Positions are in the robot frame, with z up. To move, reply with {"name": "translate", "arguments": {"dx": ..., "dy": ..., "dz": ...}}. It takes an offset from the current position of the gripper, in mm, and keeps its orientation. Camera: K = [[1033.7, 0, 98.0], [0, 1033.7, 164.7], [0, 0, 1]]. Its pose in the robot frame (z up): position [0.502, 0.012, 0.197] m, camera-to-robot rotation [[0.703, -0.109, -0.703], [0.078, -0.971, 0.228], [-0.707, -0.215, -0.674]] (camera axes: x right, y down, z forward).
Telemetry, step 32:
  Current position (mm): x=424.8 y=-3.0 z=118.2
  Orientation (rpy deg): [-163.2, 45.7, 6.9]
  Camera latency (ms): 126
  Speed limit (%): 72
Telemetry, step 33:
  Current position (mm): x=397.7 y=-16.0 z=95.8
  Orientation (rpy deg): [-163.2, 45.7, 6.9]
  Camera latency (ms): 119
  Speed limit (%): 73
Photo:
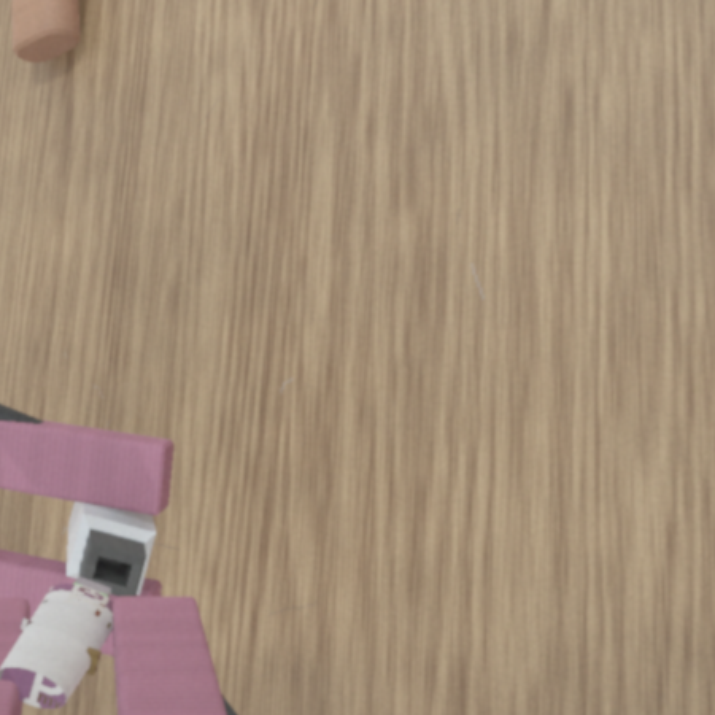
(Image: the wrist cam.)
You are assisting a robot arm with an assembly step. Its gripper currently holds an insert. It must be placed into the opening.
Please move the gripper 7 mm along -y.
{"name": "translate", "arguments": {"dx": 0.0, "dy": -7.0, "dz": 0.0}}

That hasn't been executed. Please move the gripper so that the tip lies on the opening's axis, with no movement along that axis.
{"name": "translate", "arguments": {"dx": 2.1, "dy": 0.1, "dz": -2.2}}

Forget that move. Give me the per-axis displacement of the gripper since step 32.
x=-27.1 y=-13.0 z=-22.4
